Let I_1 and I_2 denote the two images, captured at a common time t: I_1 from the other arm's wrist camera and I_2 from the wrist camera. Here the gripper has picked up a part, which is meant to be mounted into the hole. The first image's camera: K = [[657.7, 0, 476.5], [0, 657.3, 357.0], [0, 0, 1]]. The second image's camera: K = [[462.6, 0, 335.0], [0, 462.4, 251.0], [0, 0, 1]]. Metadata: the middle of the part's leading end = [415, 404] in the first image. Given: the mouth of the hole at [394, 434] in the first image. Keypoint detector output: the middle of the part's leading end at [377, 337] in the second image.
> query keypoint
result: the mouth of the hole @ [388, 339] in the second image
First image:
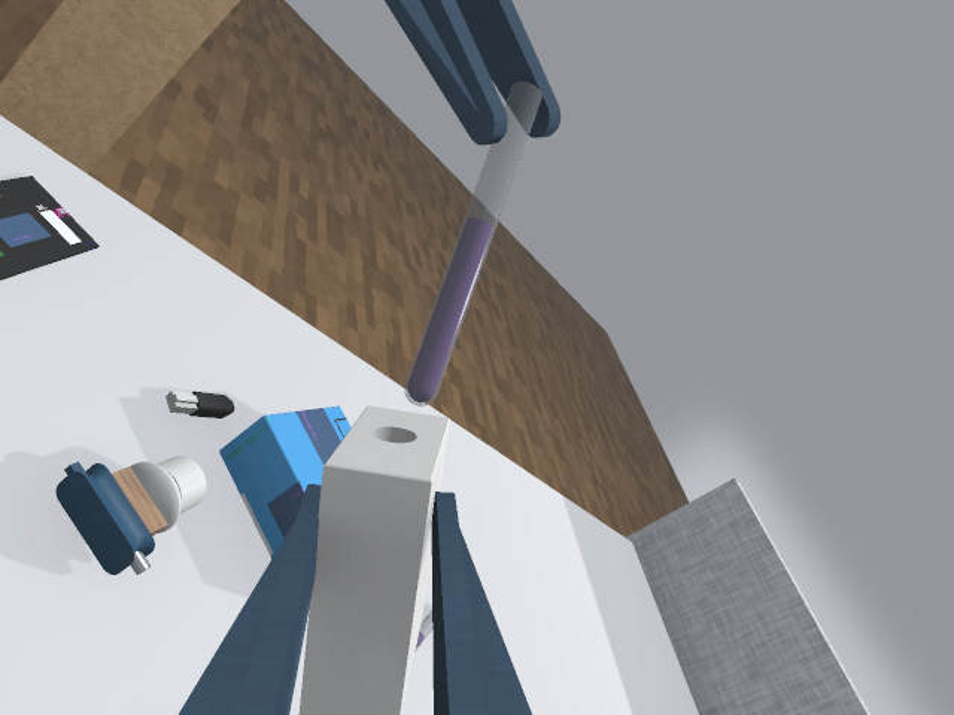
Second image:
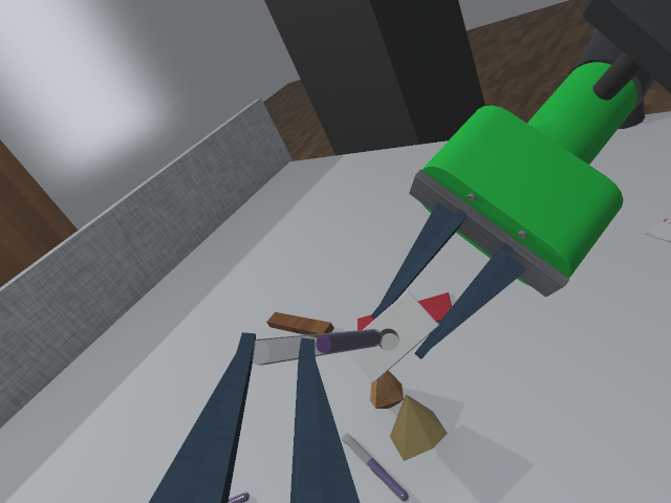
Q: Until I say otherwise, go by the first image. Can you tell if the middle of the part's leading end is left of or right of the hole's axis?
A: Right

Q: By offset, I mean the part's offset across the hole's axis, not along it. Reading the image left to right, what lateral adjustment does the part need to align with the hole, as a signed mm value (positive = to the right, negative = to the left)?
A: -4 mm

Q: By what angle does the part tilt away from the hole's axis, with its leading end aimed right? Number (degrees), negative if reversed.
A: -12.6

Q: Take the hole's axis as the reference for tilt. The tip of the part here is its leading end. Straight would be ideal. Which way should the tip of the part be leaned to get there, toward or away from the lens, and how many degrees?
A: Away from the lens, 20.2°

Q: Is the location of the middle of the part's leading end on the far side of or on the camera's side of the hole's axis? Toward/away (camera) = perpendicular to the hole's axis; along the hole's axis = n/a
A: Far side

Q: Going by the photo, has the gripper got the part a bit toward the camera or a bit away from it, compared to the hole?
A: A bit away from the camera, 3 mm.

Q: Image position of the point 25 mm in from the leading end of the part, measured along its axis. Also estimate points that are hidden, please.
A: [448, 313]

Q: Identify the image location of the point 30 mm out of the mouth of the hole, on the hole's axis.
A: [409, 317]

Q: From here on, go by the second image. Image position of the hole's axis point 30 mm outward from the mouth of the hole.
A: [386, 336]

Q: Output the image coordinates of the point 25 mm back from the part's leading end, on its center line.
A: [353, 340]

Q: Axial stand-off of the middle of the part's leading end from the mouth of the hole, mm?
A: 7 mm

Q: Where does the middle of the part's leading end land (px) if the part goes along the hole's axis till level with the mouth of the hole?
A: [378, 338]

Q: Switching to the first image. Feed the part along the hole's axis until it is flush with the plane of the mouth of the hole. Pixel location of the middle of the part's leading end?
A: [412, 432]
